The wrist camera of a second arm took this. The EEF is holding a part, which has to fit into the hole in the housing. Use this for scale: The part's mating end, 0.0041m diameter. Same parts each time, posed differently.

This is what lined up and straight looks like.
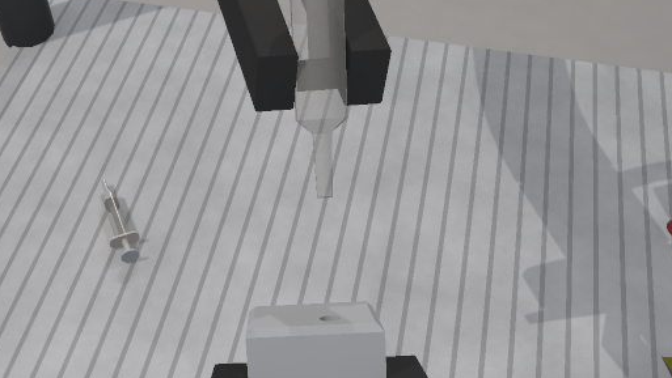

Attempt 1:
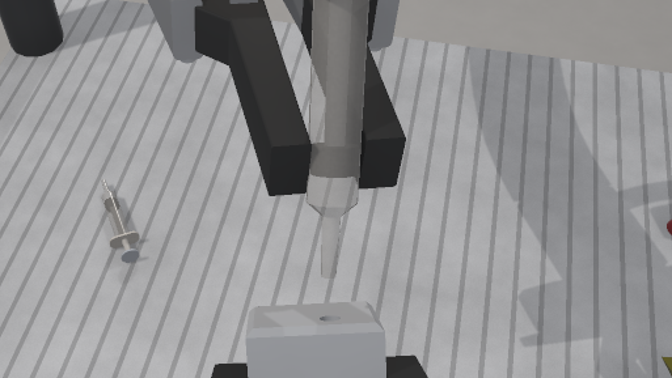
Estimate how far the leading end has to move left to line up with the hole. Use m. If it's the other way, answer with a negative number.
0.000
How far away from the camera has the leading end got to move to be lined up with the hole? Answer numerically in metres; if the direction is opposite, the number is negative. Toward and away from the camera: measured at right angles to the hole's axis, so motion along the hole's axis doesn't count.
0.000
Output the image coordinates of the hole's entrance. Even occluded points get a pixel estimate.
(329, 318)

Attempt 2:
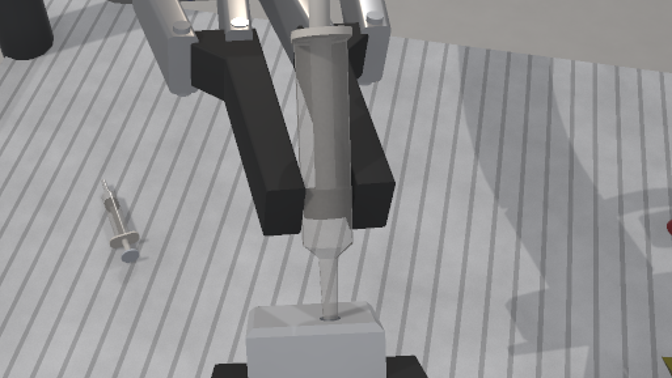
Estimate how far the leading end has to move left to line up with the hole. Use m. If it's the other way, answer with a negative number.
0.000
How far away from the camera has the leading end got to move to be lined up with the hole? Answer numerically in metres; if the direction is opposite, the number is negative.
0.000
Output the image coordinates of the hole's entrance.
(329, 318)

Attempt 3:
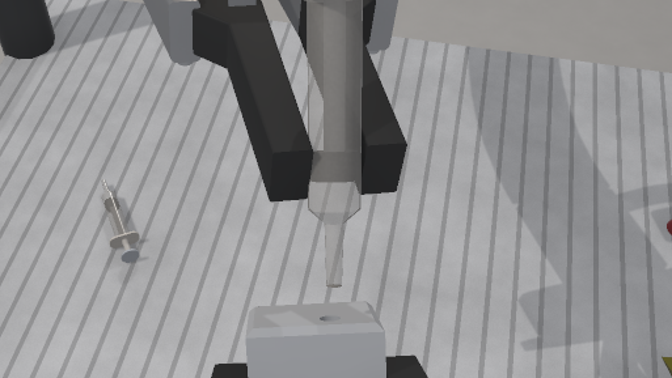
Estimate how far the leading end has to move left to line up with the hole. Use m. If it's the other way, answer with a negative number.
0.001
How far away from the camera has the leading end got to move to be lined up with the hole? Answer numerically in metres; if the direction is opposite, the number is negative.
0.004
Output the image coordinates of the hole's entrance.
(329, 318)

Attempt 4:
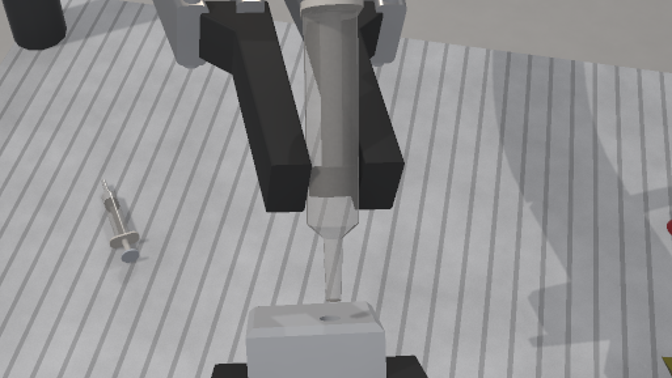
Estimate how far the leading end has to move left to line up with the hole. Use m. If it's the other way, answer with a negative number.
0.001
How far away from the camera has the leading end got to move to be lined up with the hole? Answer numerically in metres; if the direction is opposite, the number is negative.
0.004
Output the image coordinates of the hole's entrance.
(329, 318)

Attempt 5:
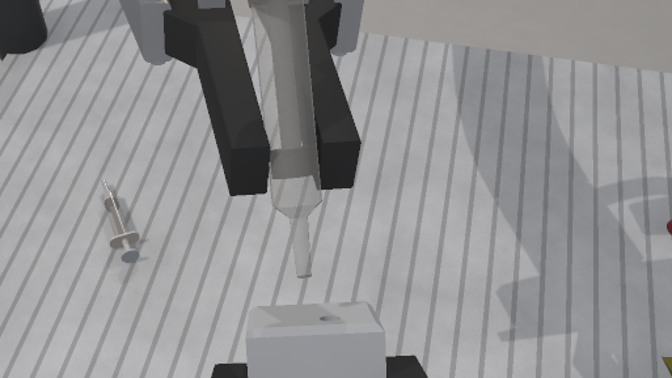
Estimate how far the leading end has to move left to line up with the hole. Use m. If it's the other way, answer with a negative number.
-0.005
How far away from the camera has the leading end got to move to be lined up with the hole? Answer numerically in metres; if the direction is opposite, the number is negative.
-0.003
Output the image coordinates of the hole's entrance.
(329, 318)

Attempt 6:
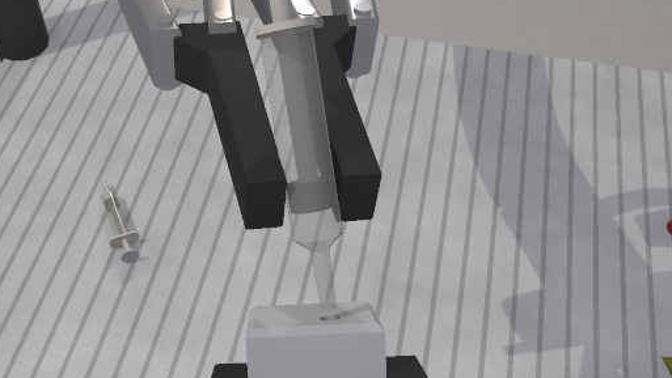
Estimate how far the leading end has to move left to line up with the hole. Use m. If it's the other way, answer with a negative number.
0.000
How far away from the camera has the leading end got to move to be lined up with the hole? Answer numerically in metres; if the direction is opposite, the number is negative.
0.000
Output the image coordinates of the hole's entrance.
(329, 318)
